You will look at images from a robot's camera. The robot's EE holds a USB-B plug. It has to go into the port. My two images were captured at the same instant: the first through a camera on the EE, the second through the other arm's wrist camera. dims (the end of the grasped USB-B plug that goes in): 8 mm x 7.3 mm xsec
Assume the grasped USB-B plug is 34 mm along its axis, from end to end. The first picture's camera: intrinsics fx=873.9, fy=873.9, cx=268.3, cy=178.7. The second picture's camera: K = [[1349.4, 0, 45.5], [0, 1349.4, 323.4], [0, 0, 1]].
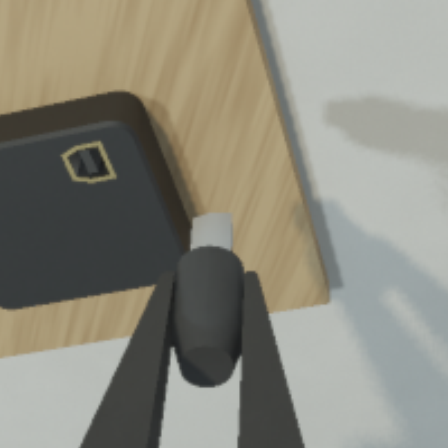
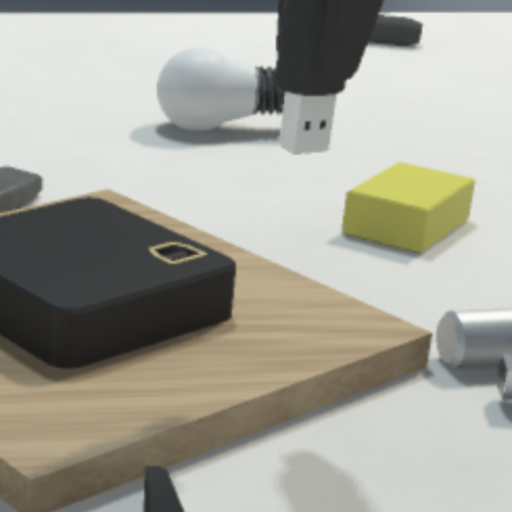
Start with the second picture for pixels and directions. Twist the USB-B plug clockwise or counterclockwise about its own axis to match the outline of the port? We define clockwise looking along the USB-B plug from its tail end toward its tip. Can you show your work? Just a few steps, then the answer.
Across its tip, its midline runs from (283, 149) to (317, 146)
Matched to the port, that would run from (286, 150) to (314, 144)
So it's rolled about 14° clockwise
Final answer: counterclockwise
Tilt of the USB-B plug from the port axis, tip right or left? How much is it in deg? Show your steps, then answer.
Tip at (300, 147)
20 mm back along its center line: (314, 46)
If it were straight, that would be at (312, 46)
The difference has a component of 2.5 px right
At about 5.37 px/mm, that's 2.5 / 5.37 = 0.5 mm
Its tail end leans asin(0.5 / 20) = 1° that way, so its tip points left
Final answer: 1° left
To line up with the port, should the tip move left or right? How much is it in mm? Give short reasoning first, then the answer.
Tip at (300, 147), port at (175, 252)
Gap along the axis ≈ 32.2 mm
Pushed straight in, it lands at (283, 298)
Its miss has a component of 112.1 px right
Scale that way ≈ 4.72 px/mm
Offset = 112.1 / 4.72 = 23.8 mm
Final answer: 23.8 mm left
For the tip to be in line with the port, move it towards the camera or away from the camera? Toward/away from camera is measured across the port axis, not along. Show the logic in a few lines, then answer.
The second picture: tip at (300, 147), port at (175, 252)
The first picture: tip at (213, 228), port at (87, 163)
Let g be the gap along the axis, d the offset away from the second picture's camera, and s the offset to the right in the second picture
s ≈ 23.7 mm
In the second picture it looks 22.0 mm out along the axis: 0.93 g + 0.37 d - 0.02 s = 22.0
In the first picture it looks 25.4 mm across the axis (right is positive): -0.97 d + 0.23 s = 25.4
Solving: g = 32.3 mm, d = -20.6 mm
Final answer: away
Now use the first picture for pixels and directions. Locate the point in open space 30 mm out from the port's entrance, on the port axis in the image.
(63, 256)
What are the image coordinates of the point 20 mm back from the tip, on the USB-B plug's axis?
(209, 305)
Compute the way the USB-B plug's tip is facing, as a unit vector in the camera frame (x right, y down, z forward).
[-0.02, -0.61, 0.80]
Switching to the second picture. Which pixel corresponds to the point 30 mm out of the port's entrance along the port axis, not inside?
(185, 120)
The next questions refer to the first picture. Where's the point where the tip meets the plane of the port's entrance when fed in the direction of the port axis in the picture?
(220, 130)
